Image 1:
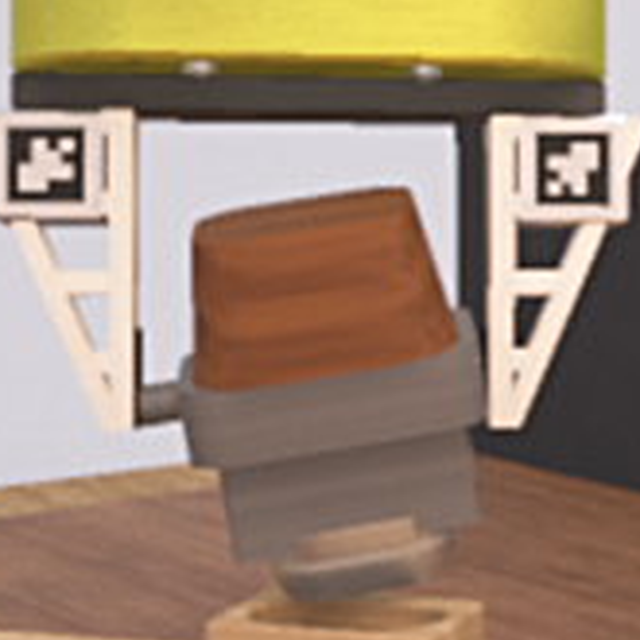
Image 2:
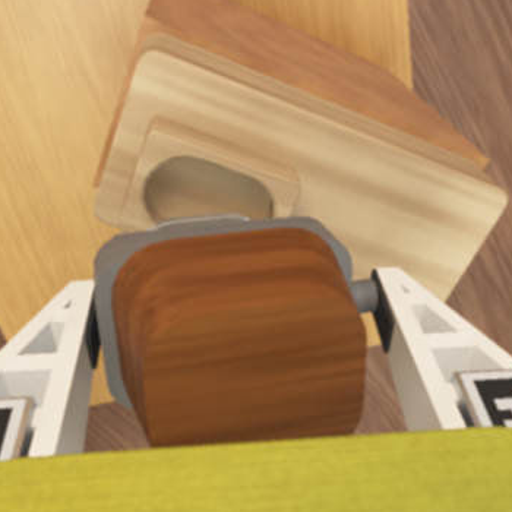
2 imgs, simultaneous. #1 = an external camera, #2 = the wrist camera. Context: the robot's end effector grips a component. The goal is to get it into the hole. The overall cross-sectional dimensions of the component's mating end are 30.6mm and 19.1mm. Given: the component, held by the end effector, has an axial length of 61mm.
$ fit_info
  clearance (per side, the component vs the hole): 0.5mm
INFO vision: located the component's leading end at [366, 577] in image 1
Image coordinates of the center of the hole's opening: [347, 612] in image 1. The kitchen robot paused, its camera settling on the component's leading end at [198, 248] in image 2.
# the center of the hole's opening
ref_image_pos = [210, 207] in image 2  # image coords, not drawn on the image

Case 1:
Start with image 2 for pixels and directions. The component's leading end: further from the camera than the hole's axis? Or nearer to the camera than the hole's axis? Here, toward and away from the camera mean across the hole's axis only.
Further
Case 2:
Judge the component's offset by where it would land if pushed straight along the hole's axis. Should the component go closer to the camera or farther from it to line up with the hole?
Closer
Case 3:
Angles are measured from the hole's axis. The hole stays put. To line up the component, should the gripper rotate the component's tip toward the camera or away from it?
Rotate the tip 6° toward the camera.
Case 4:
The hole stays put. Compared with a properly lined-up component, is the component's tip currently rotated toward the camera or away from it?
The tip is rotated 6° away from the camera.
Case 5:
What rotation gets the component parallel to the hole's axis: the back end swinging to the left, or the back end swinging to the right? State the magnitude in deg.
9° left
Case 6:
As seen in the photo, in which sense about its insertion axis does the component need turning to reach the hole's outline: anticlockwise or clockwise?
clockwise
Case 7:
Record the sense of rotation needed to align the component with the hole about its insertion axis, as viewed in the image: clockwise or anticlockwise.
clockwise
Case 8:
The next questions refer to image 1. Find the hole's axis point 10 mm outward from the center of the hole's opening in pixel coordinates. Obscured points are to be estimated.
[346, 551]
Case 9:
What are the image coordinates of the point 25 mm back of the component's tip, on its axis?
[341, 432]
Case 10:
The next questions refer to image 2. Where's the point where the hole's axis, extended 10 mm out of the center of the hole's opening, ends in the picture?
[211, 226]
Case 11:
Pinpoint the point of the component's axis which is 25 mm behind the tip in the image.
[217, 293]
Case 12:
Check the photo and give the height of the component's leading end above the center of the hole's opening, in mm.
4
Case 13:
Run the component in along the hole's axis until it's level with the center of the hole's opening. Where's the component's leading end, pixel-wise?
[198, 241]
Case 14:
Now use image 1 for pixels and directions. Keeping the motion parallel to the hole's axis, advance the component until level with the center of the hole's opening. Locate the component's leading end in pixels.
[366, 598]
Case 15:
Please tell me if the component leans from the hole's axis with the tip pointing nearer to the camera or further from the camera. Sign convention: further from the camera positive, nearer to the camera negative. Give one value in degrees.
6
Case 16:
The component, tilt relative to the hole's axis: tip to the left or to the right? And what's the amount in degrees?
9° right
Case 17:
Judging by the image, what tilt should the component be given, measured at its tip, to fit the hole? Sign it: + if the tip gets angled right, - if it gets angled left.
-9°
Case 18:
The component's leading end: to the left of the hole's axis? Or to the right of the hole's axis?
Right
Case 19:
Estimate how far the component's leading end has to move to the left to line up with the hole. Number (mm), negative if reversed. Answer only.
3
